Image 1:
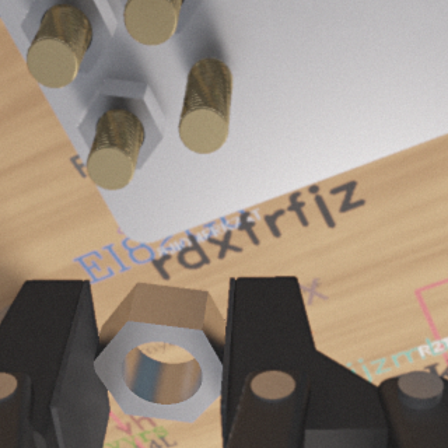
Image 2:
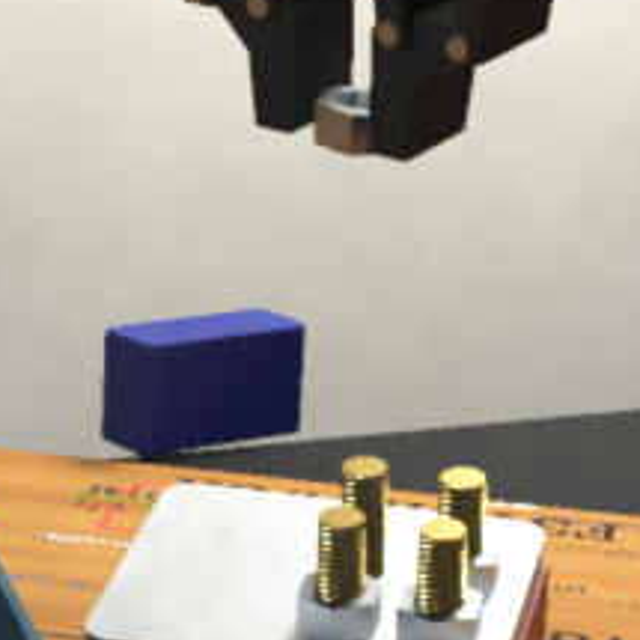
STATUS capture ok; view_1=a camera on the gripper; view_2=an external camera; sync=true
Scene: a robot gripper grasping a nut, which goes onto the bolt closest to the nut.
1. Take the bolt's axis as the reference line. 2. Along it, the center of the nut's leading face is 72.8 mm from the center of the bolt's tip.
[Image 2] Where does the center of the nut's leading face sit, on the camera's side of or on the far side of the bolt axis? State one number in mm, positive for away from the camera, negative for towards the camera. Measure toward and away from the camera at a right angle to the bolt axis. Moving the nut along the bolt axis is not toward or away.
-4.2

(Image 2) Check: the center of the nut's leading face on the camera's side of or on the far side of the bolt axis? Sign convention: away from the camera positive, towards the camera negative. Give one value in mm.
-4.2

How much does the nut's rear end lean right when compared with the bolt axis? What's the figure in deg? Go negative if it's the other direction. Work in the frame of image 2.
2.9

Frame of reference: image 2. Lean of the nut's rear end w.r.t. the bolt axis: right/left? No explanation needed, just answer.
Right
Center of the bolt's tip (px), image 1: [203, 131]
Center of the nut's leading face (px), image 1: [169, 333]
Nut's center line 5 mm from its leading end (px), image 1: [165, 356]
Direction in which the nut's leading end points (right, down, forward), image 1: [0.09, -0.70, 0.71]
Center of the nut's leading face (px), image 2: [358, 141]
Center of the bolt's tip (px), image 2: [365, 466]
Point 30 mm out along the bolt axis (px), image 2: [368, 334]
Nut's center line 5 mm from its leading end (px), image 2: [360, 117]
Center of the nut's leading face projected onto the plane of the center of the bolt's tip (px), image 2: [350, 475]
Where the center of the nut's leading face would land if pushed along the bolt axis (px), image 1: [203, 106]
